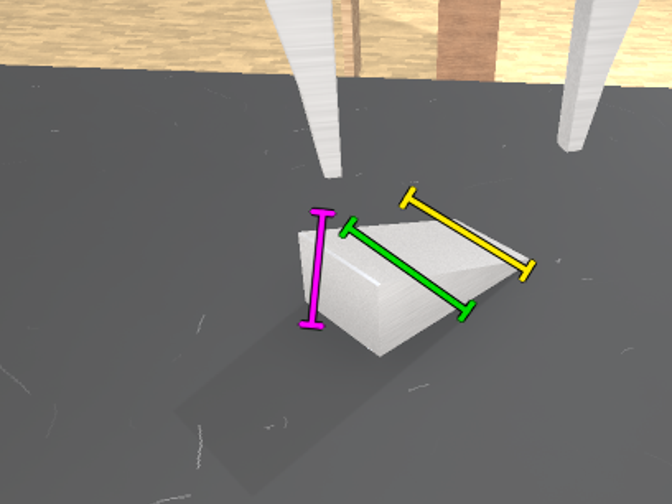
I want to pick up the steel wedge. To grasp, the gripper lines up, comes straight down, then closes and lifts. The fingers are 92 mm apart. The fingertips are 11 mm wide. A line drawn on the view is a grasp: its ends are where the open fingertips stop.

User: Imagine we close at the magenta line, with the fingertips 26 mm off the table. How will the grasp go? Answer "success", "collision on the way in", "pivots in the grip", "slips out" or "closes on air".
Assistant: slips out
